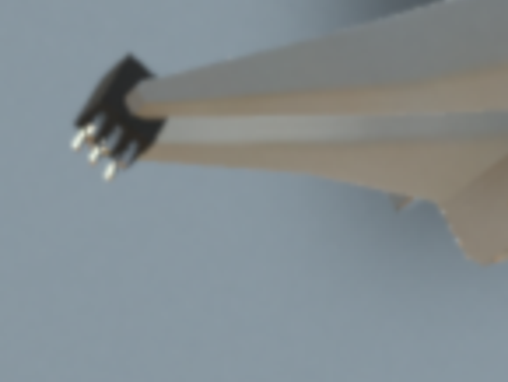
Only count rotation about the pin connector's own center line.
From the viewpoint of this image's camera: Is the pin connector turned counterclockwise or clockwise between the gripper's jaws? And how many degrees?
0°
